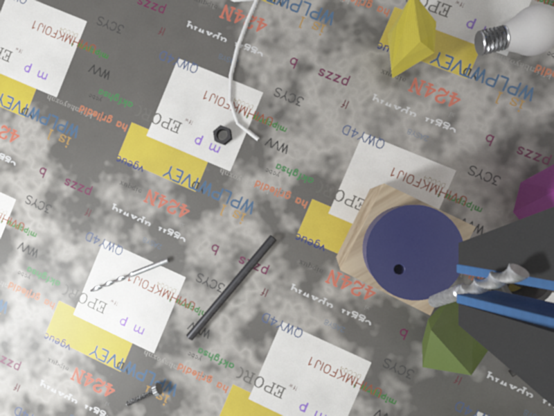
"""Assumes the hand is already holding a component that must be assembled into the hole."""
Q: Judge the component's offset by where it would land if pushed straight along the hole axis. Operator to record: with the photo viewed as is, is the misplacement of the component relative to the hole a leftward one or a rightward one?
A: Leftward
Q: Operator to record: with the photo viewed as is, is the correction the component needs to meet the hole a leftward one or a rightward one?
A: Rightward
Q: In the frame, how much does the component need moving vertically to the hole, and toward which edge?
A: 0.8 mm, toward the top edge
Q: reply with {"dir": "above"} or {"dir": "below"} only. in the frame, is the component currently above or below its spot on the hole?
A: {"dir": "below"}
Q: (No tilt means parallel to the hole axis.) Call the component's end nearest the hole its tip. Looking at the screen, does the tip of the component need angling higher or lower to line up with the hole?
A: Higher
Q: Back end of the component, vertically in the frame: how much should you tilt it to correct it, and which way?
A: 18°, down
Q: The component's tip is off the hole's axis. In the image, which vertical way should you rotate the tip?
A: Up
